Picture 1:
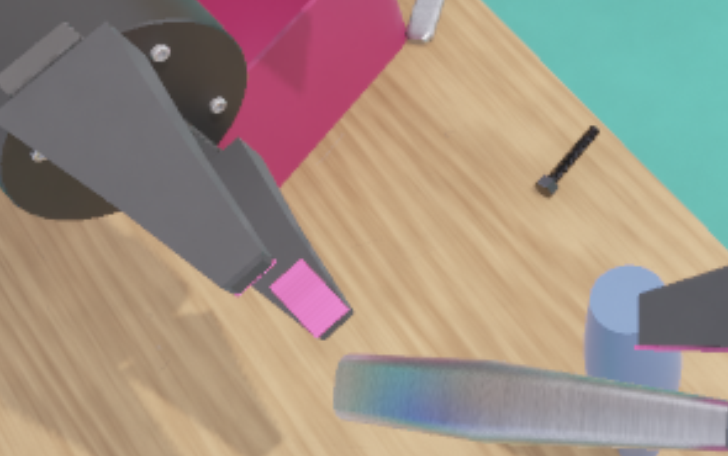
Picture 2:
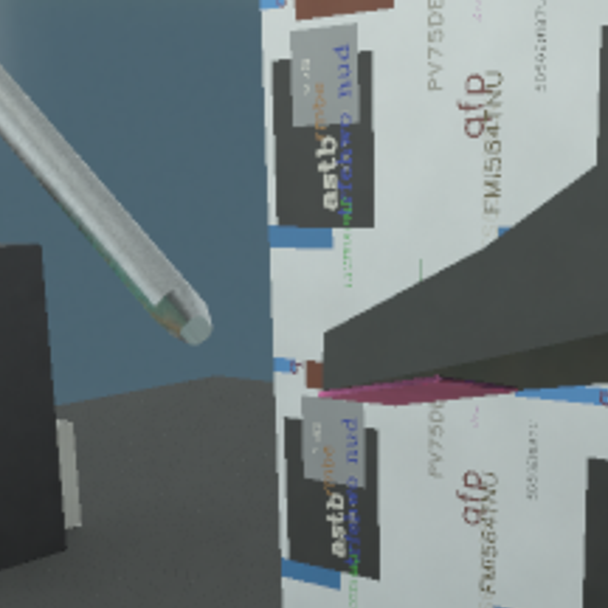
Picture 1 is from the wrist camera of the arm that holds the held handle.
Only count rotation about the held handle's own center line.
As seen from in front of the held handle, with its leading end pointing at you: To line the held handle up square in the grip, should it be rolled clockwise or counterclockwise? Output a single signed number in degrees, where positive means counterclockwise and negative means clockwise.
-4.0

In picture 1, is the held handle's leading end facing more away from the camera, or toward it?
Away

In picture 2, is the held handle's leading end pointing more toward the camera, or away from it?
Toward
